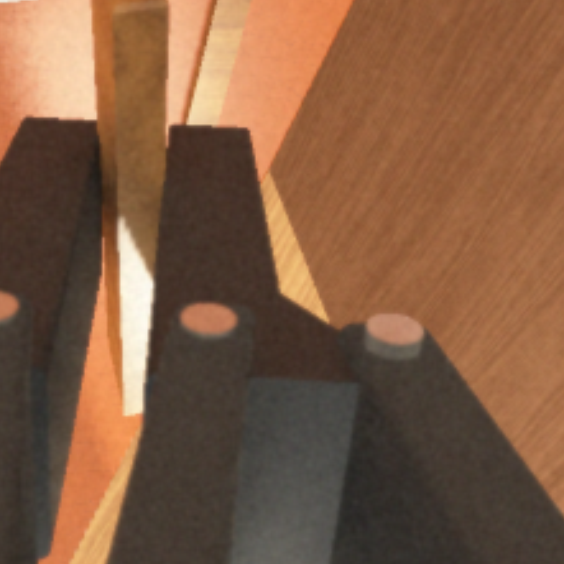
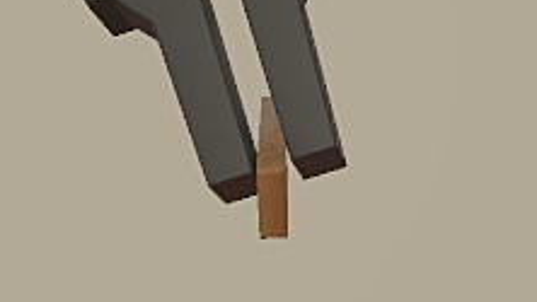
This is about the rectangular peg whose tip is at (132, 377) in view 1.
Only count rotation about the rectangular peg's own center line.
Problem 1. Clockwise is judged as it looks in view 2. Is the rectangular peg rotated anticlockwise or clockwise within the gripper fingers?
clockwise
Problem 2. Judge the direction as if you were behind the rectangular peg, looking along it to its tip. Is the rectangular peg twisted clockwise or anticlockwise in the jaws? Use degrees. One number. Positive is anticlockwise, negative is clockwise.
15.4
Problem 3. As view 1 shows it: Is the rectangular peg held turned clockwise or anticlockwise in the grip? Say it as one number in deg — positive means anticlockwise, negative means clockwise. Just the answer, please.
15.4
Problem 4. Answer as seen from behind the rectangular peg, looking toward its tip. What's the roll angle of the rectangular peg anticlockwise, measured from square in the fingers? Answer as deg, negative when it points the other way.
15.4
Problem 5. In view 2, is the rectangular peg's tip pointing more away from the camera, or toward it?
toward
